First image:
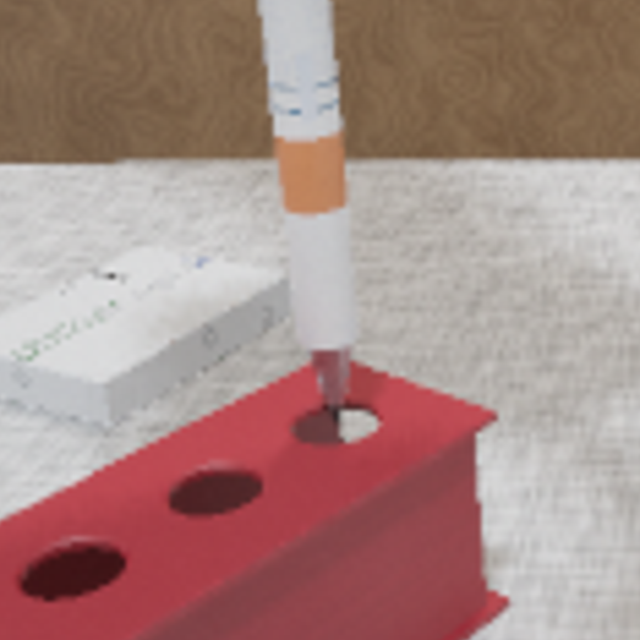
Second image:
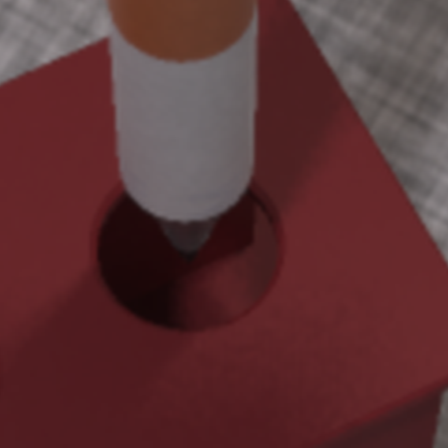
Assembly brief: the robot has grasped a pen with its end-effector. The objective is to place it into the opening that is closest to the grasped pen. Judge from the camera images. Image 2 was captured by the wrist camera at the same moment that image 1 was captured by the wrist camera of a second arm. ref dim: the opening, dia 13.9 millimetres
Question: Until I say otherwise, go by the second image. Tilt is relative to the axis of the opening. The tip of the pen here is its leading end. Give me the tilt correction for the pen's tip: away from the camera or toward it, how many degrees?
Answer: Toward the camera, 2.0°
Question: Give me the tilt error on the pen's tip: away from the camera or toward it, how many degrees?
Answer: Away from the camera, 2.0°
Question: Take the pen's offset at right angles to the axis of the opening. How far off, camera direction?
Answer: 1 mm too close to the camera.
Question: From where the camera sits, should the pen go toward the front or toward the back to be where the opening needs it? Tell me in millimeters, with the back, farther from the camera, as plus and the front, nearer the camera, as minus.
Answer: +1 mm
